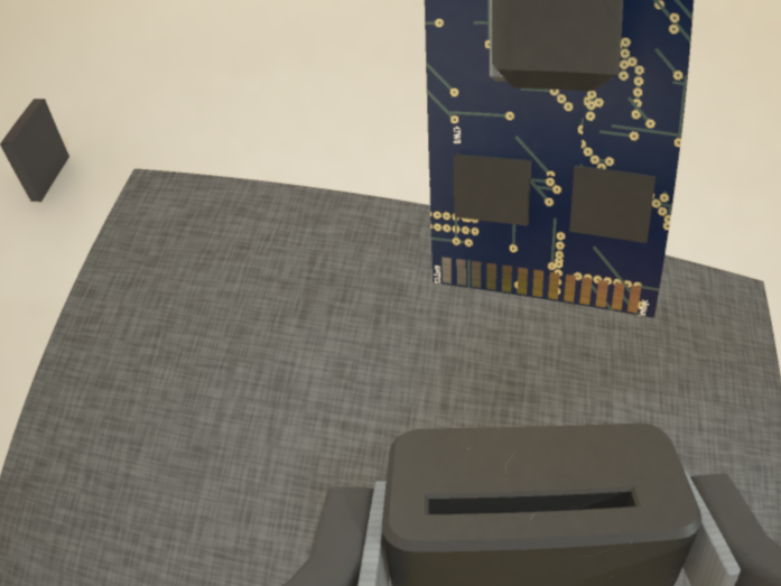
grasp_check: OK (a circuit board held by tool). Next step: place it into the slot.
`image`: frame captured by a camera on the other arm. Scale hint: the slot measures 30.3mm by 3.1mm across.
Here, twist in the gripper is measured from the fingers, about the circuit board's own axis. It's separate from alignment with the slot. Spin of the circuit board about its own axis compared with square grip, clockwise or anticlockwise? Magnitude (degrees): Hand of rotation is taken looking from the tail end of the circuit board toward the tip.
clockwise, 20 degrees
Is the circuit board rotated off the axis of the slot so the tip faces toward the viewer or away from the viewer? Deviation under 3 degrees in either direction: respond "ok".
ok
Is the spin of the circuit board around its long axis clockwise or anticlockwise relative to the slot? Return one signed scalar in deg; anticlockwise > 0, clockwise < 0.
-20
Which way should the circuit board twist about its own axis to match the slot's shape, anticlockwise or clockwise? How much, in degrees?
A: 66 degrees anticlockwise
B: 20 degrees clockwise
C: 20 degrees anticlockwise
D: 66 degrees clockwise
C
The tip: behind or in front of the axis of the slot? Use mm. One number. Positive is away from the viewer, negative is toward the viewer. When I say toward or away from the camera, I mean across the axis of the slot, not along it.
8.4
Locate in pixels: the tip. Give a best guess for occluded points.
[541, 296]
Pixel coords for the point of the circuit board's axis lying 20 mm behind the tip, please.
[550, 141]
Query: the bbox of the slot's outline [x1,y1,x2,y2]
[428, 488, 636, 512]
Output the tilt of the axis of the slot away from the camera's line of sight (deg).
43 degrees
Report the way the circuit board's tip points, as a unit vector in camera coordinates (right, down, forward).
[0.01, 0.81, 0.58]
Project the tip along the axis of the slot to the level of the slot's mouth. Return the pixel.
[528, 460]
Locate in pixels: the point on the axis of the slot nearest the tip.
[550, 331]
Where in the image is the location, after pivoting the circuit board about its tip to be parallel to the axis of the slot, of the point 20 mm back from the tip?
[550, 141]
